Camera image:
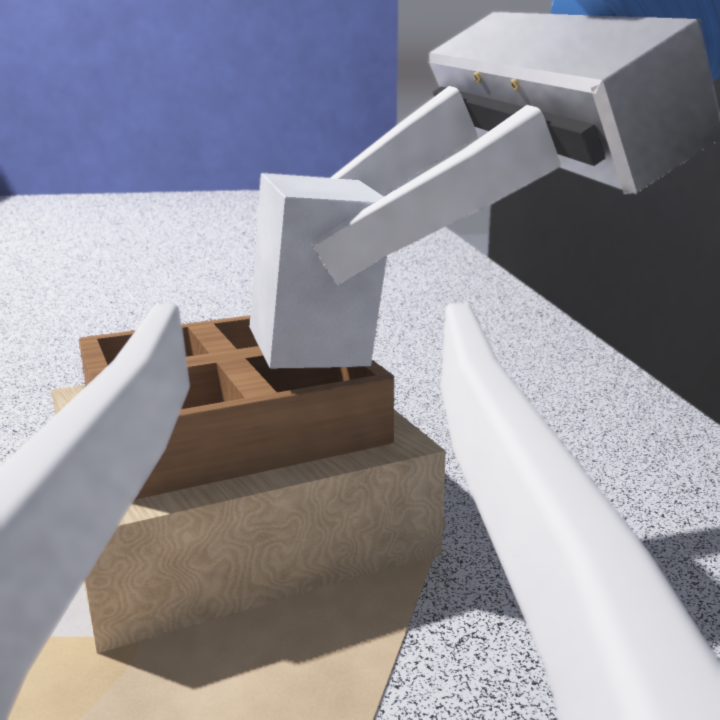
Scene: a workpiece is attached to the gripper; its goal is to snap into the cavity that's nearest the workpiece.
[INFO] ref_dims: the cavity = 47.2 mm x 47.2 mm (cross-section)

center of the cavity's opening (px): (308, 366)
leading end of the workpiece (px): (308, 346)
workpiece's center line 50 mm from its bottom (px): (319, 241)
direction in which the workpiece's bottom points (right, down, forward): [-0.13, 0.91, 0.40]
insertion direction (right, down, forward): [0.00, 0.94, 0.35]
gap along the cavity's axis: 9.7 mm
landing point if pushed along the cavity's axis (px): (308, 366)
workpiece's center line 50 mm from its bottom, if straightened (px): (304, 239)
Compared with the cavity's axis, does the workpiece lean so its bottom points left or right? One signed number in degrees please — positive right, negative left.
-7.3
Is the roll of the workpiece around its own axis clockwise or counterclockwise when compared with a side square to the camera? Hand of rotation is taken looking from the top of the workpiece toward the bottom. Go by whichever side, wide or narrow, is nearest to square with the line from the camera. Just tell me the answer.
counterclockwise
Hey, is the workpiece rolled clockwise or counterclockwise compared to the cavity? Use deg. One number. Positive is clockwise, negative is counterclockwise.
+6.2
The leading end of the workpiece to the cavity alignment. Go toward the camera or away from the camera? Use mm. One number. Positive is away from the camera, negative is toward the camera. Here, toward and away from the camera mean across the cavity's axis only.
0.0
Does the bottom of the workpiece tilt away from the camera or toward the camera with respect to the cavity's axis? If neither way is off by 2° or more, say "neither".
away
